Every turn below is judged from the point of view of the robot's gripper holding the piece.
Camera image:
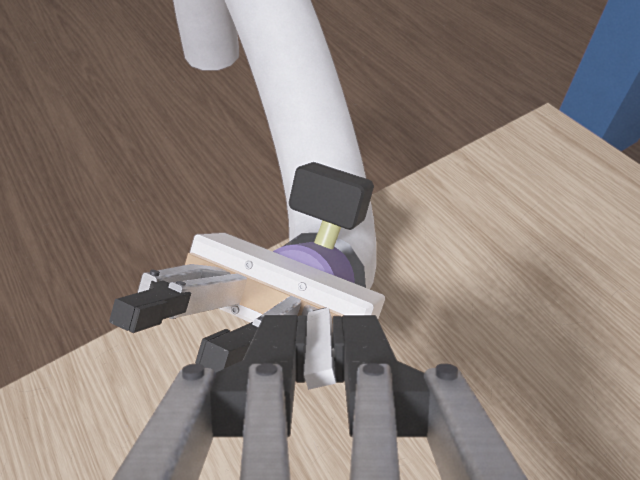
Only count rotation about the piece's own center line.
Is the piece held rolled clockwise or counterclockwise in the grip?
counterclockwise

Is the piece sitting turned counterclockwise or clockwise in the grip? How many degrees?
counterclockwise, 14 degrees
